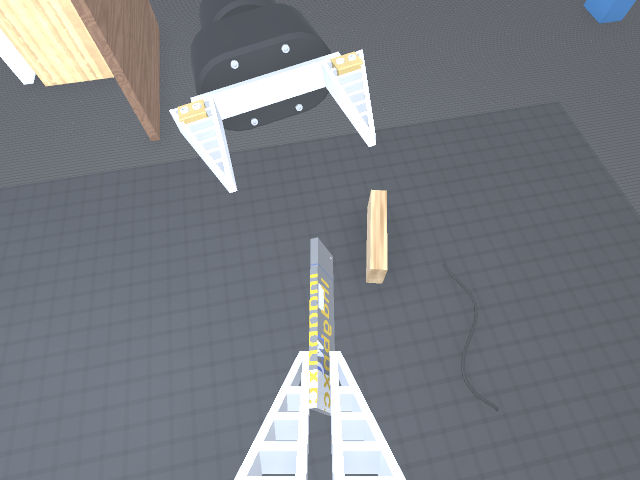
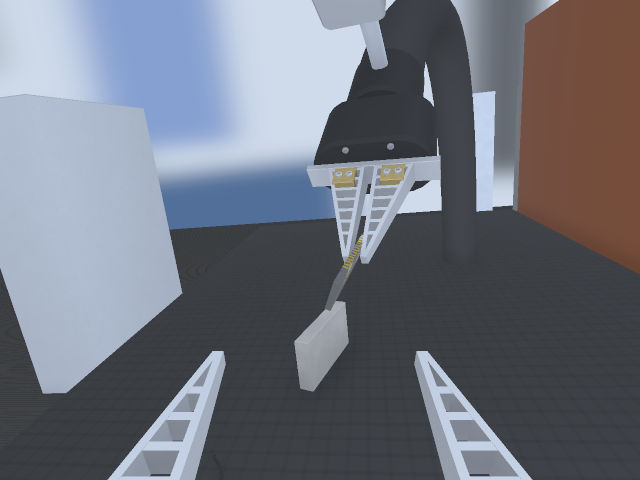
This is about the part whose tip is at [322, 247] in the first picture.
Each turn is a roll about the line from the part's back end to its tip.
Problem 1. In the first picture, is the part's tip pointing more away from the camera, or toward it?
Away
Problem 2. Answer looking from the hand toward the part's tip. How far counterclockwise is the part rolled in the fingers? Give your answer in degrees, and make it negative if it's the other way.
23
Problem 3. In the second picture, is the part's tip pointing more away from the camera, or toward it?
Toward
